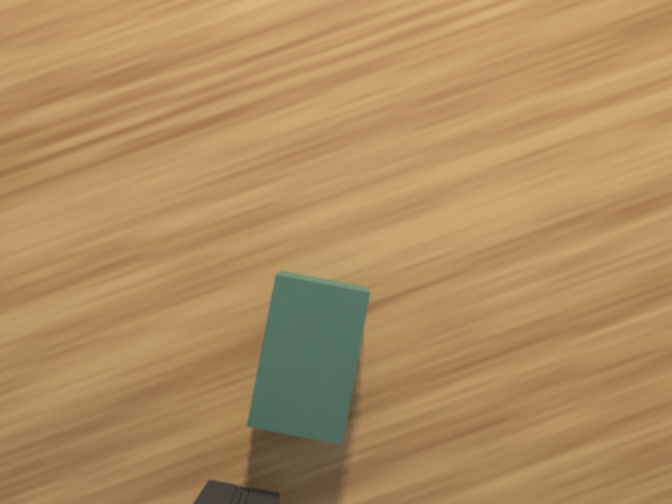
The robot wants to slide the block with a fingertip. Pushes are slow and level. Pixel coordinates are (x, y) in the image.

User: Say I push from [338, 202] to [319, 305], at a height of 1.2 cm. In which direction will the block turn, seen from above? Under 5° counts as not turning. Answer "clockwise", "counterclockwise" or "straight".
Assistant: straight

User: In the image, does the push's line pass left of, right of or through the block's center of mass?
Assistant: Through it

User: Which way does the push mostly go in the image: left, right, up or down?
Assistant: down
